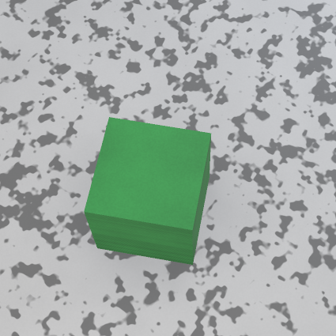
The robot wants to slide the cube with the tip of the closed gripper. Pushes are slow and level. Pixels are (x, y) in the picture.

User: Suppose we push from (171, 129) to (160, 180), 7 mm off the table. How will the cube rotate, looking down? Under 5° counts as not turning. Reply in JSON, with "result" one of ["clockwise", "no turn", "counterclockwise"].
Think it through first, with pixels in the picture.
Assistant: In the picture, it goes mostly down.
The center of mass is at (152, 192). Projected to the push's height, it's at (153, 206).
The push's line passes through the center of mass.
Pushing down, through the center of mass, slides it with almost no turn.
Answer: {"result": "no turn"}
